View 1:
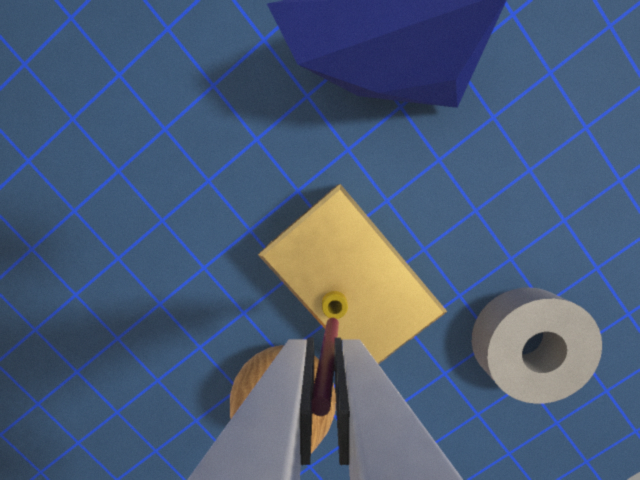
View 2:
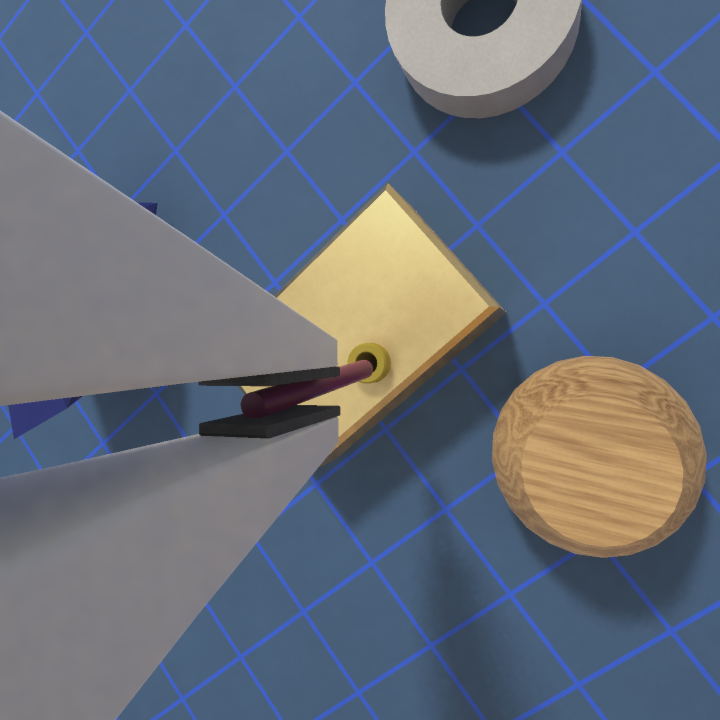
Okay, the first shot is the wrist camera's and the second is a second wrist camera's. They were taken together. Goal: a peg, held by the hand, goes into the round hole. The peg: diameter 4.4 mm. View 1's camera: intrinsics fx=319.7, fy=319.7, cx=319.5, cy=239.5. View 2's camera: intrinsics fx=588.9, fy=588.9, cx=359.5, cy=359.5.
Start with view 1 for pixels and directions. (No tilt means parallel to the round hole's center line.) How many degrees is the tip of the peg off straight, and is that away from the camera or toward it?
4°, away from the camera
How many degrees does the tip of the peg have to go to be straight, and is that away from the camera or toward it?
4°, toward the camera
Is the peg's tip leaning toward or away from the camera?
It's leaning away from the camera.
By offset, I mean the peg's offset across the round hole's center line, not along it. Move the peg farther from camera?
No
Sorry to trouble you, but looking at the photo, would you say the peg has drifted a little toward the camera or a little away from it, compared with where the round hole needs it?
away
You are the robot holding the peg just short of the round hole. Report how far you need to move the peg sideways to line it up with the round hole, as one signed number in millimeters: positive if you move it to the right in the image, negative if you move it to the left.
+1.3 mm
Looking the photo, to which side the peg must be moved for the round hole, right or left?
Right
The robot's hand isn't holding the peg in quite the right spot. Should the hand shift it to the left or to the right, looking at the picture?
It should shift it to the right.
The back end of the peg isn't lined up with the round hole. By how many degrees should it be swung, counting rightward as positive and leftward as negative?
+4°
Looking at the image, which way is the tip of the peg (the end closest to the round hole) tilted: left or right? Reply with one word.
right
